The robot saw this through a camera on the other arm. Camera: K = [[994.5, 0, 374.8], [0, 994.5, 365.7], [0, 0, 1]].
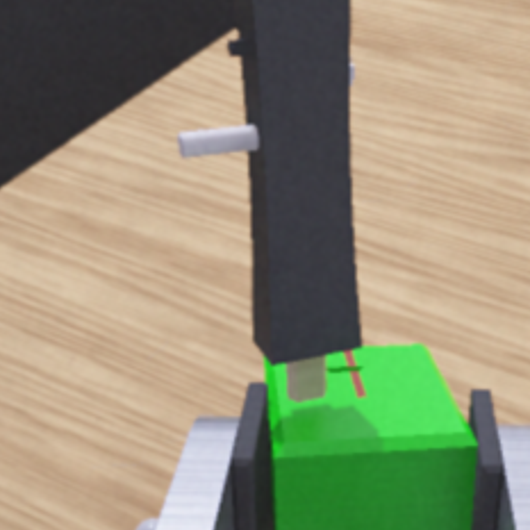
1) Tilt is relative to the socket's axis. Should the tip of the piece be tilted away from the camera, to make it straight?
No

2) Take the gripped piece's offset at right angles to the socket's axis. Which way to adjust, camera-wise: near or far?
Far.

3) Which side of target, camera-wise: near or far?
Near.

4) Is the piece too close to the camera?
Yes.

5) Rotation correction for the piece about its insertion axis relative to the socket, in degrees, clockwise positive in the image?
+15

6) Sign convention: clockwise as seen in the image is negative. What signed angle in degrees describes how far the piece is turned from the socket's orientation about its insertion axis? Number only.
15

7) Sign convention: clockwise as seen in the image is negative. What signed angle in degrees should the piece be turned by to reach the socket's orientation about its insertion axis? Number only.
-15

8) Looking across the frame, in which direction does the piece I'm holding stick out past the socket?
To the left.
